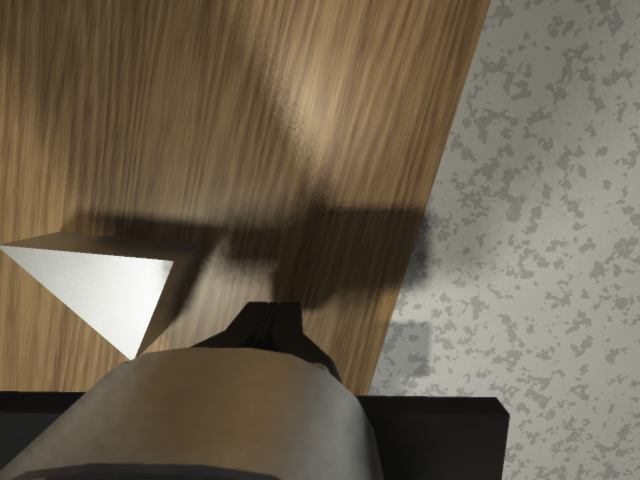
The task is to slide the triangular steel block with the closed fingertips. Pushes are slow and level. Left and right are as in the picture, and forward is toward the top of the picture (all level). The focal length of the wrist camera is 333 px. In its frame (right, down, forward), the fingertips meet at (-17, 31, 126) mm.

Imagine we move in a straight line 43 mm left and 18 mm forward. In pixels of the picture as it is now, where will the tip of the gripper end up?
(156, 274)

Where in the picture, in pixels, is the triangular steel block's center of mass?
(124, 279)

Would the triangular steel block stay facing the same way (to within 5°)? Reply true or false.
false
